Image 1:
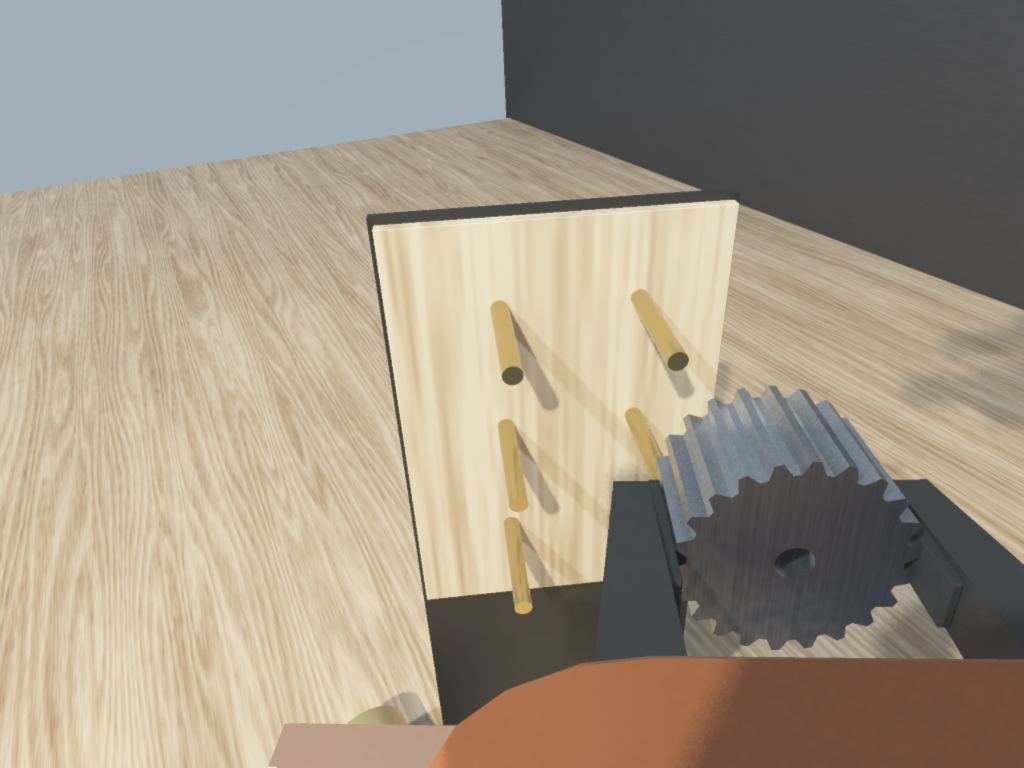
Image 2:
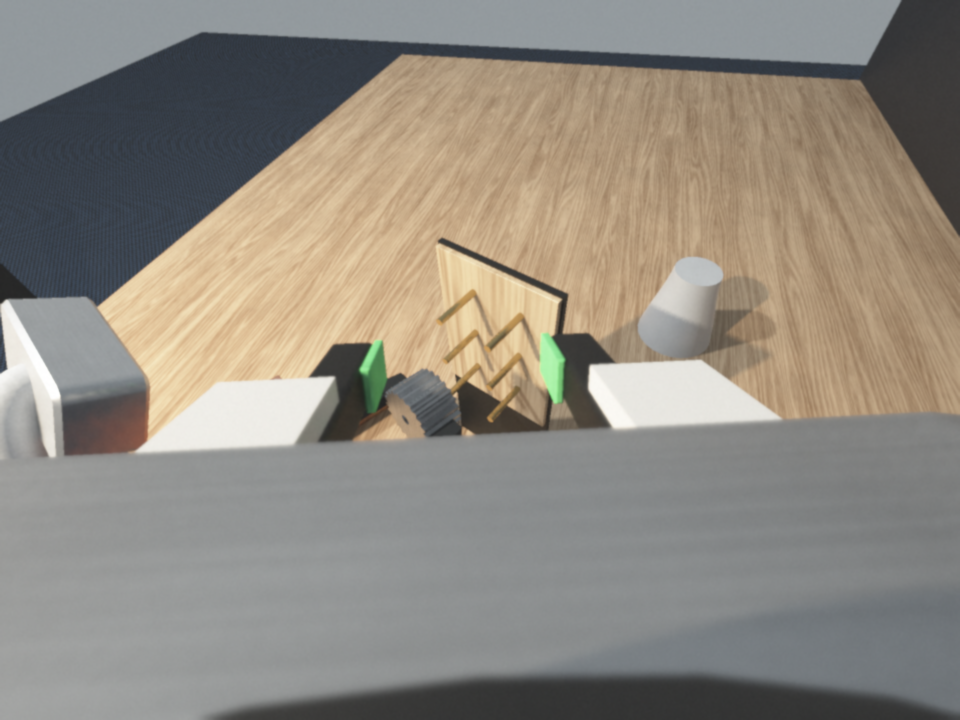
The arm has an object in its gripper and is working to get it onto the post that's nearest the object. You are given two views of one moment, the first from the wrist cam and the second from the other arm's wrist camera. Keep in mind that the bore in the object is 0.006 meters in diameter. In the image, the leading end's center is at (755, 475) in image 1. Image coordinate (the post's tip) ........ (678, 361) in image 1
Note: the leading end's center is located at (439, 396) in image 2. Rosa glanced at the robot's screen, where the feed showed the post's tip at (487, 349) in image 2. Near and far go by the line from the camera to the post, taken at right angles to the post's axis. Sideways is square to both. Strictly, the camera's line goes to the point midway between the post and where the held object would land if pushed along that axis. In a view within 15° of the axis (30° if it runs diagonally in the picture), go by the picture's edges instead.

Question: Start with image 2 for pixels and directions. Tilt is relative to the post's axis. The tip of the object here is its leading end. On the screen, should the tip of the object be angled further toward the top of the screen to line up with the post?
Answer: Yes
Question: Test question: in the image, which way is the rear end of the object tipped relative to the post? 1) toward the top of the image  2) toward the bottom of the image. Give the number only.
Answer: 1
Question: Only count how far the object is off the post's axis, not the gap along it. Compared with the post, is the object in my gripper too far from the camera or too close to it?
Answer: It's too close to the camera.
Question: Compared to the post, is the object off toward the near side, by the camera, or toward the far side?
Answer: Toward the near side, 1.8 mm.
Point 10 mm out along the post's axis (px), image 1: (691, 383)
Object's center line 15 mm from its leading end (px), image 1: (779, 527)
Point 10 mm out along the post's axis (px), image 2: (477, 359)
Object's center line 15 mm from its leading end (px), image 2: (418, 411)
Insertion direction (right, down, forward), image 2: [0.61, -0.62, 0.49]
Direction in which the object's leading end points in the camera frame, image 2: [0.72, -0.49, 0.48]
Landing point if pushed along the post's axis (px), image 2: (488, 347)
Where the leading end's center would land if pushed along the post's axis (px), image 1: (681, 355)
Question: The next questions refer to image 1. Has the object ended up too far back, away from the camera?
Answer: No
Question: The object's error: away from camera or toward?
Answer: Toward the camera.
